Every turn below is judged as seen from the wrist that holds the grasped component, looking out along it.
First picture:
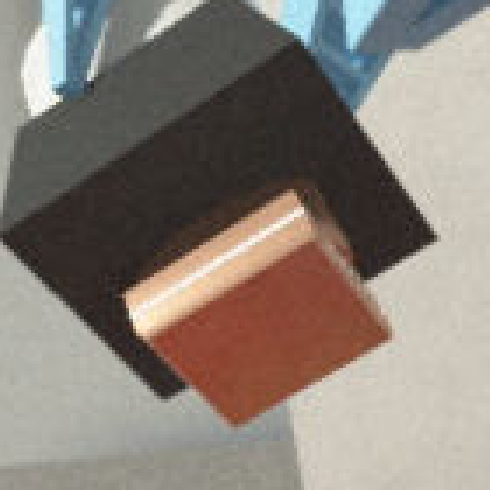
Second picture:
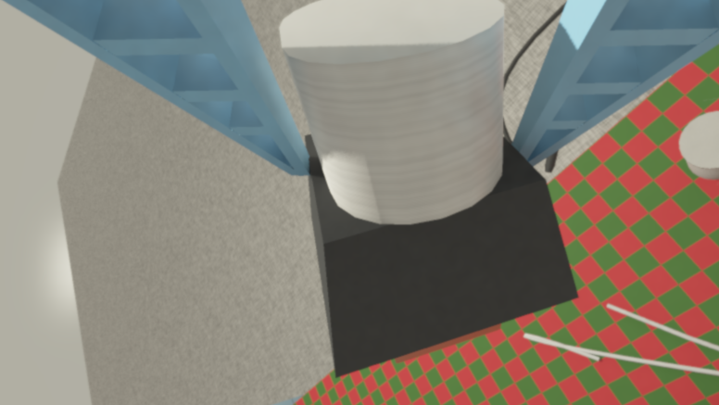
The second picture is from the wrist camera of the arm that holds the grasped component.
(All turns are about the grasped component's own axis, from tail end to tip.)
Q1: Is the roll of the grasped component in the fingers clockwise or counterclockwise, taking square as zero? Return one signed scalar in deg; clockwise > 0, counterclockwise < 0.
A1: -15
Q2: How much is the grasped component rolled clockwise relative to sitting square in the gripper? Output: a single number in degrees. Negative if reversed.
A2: -15
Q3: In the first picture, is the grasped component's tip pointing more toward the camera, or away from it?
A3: toward
